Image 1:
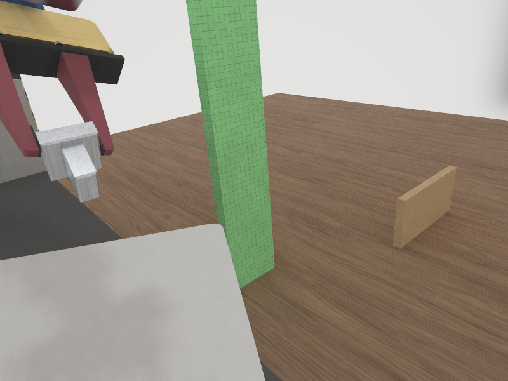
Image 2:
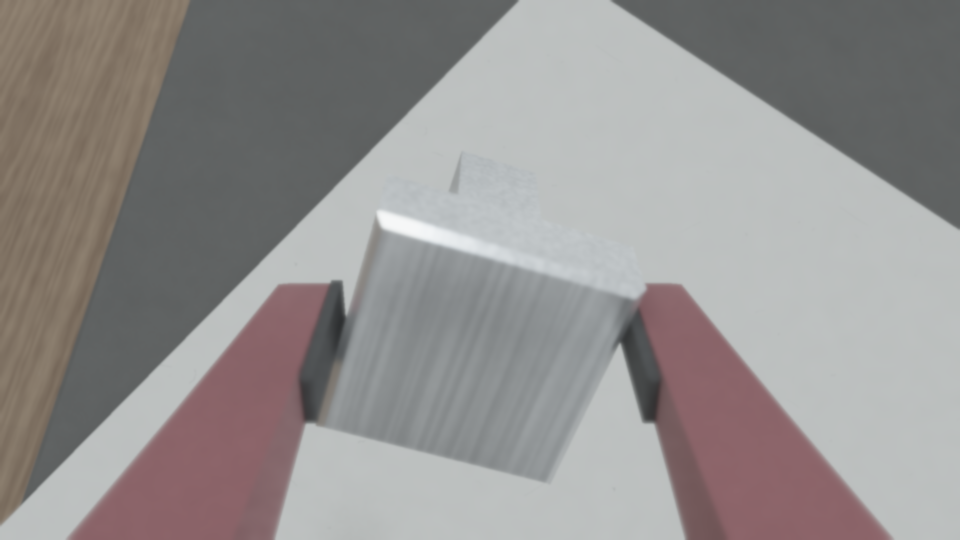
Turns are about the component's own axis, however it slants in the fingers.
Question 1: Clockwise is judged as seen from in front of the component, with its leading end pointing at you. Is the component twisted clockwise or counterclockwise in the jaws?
Counterclockwise
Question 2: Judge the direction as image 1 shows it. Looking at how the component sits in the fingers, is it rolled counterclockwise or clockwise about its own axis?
Counterclockwise
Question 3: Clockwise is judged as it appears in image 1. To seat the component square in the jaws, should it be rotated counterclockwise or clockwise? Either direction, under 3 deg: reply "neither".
Clockwise
